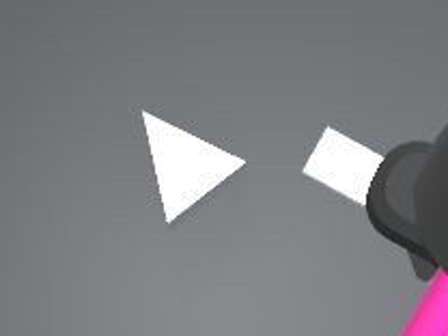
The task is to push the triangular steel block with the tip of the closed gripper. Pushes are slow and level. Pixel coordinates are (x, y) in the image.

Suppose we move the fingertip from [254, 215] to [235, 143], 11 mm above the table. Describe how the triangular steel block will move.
It slides, and turns counterclockwise by about 50° (seen from above).
